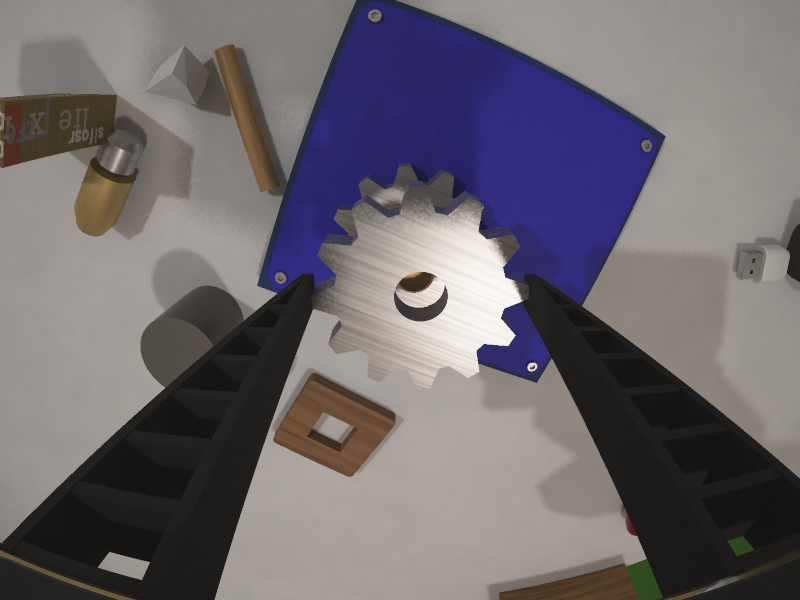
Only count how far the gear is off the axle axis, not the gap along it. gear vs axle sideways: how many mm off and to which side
1.2 mm, right

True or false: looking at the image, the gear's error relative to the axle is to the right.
True
